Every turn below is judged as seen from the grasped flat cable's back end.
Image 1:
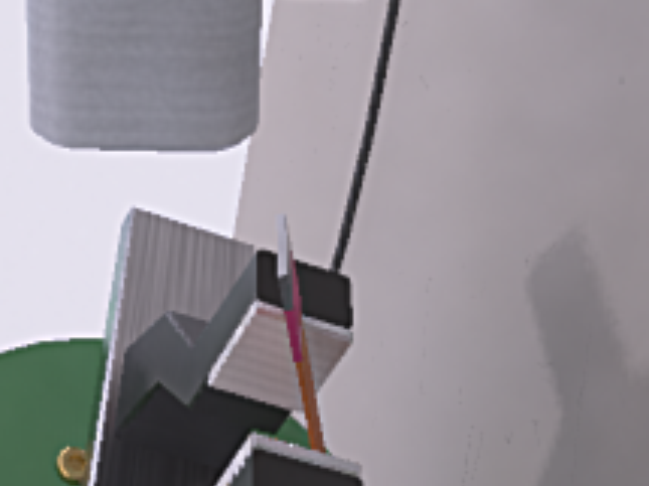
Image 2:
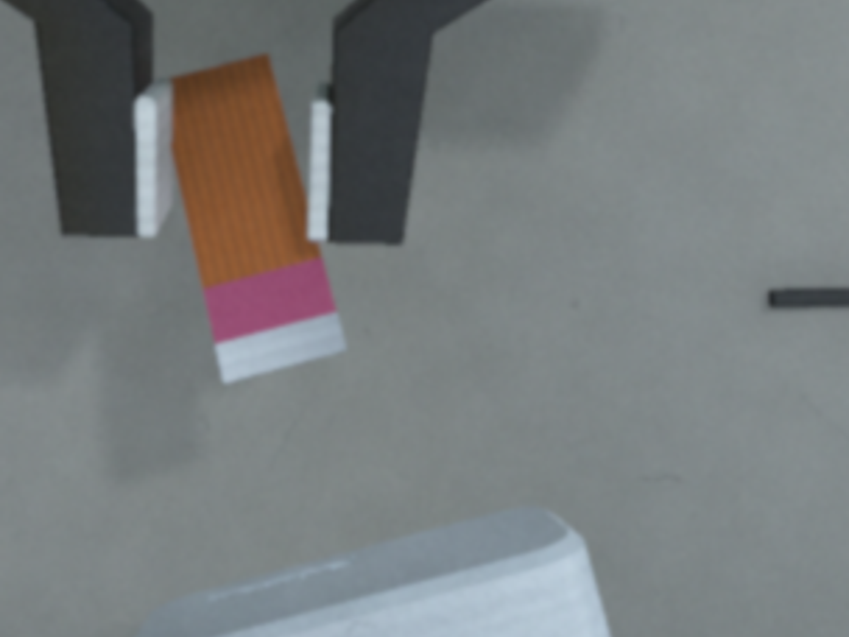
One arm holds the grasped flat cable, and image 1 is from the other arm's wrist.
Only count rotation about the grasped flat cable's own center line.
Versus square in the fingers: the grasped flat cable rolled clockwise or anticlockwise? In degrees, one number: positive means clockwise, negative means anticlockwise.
3
